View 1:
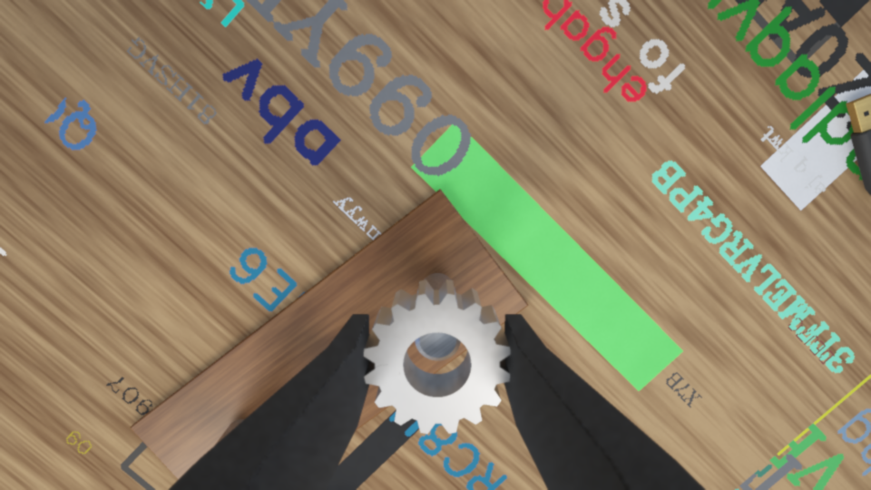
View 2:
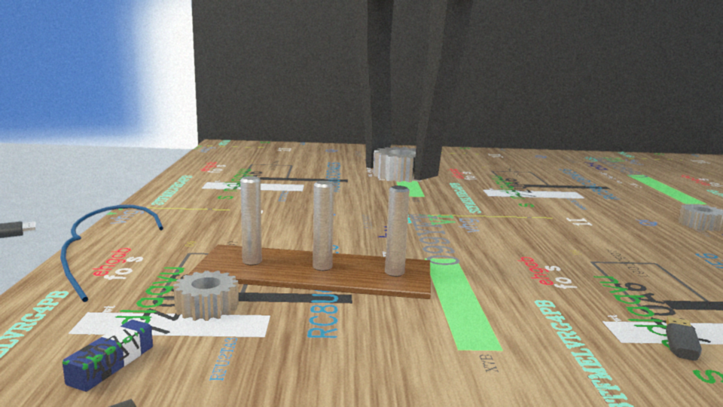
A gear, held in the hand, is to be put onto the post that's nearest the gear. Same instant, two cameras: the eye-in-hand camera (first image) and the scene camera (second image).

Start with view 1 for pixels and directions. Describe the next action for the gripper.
Move the gear 1 mm away from the camera. Then guide it straight on.
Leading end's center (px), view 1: (437, 344)
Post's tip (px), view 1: (437, 340)
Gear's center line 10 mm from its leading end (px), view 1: (437, 357)
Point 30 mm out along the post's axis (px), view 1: (438, 380)
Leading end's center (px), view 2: (401, 175)
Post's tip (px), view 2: (399, 187)
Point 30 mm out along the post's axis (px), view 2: (402, 142)
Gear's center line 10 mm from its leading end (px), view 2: (402, 160)
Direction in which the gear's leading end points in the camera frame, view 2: [-0.04, 0.96, 0.28]
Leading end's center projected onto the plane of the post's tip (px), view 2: (400, 187)
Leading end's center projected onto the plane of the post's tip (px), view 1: (437, 335)
